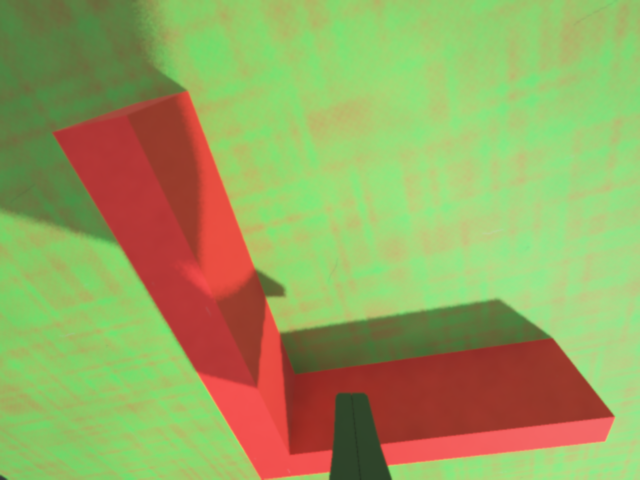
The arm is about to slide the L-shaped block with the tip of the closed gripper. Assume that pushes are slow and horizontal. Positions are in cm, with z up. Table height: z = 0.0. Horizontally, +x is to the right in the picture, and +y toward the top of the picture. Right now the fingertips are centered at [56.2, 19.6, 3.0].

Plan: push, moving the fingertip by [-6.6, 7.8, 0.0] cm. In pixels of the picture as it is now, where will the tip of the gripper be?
[49, 161]

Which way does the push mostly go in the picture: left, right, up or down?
left

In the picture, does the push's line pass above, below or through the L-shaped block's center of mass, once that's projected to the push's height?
Above it

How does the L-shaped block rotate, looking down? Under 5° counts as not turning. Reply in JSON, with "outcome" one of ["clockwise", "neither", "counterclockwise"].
{"outcome": "counterclockwise"}

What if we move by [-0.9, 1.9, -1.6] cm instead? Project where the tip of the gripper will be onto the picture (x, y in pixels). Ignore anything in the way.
[322, 317]

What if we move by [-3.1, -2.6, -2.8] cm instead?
[272, 374]

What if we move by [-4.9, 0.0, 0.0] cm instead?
[200, 396]
